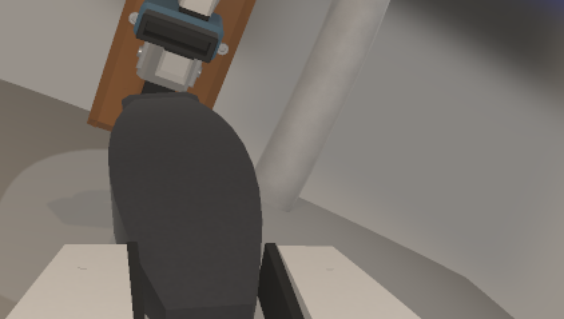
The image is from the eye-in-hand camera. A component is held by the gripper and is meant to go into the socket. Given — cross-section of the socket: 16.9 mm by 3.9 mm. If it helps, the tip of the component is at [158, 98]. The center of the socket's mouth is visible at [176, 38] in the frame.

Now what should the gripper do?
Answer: Swing the component's tail end 9° left and 4° toward the top of the picture, pivoting on its tip. Roll it 21° clockwise, as seen from its tail end. Move the component 2.6 mm right and 8.5 mm toward the top of the picture. Then slide it straight in.
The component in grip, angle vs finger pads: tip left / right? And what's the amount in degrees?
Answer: 0°
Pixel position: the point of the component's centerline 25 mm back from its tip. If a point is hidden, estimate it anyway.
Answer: [169, 146]
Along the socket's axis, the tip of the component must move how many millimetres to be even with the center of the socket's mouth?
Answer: Can't tell exactly from nearly end-on: about 11 to 28 mm. A side view would settle it.
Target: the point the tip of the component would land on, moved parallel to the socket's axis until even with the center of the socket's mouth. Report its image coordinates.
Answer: [165, 69]
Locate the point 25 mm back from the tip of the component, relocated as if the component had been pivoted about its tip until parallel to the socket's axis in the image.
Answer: [148, 137]
